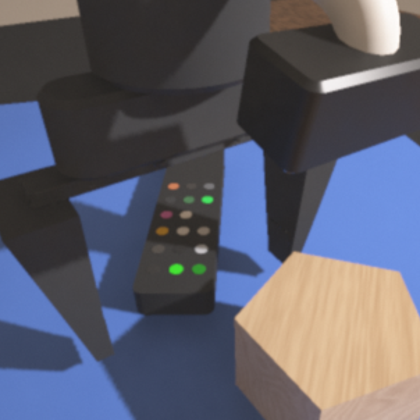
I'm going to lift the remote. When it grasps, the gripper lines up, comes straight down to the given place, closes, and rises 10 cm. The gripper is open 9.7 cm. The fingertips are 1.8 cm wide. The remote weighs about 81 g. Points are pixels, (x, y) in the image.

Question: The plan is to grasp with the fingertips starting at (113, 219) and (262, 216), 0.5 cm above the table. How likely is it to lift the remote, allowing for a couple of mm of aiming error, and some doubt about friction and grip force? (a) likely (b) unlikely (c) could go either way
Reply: a
